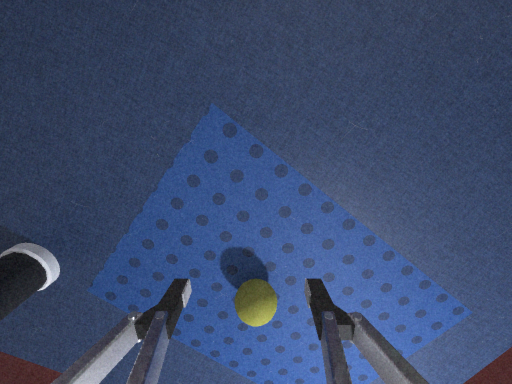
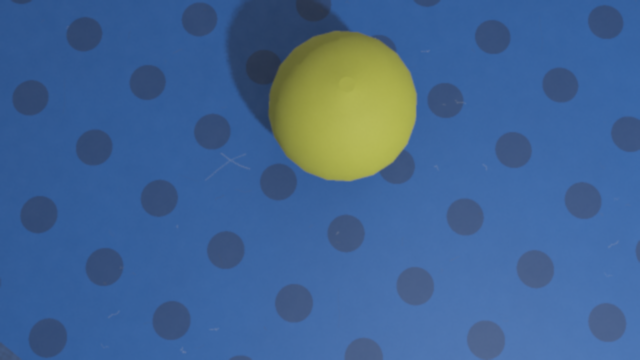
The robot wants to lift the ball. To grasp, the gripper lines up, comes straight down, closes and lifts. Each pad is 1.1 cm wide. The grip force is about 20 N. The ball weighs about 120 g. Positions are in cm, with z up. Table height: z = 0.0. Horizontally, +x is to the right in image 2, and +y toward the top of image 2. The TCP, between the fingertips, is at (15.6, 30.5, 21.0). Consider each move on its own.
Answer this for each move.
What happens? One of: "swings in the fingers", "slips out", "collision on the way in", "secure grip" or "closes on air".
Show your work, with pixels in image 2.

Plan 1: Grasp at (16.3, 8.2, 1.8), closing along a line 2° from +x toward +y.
Open fingertips: (270, 183) and (417, 178)
Their height above the table: 1.8 cm
Way in: clear.
The fingers overlap it by 3.9 cm from their tips.
They meet a corner or a slope.
That's too steep for friction to hold.
Answer: slips out

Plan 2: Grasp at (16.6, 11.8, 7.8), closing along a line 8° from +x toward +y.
Open fingertips: (261, 87) and (457, 62)
Their height above the table: 7.8 cm
Way in: clear.
Between the pads: nothing. They close 0.6 cm short of it.
Answer: closes on air
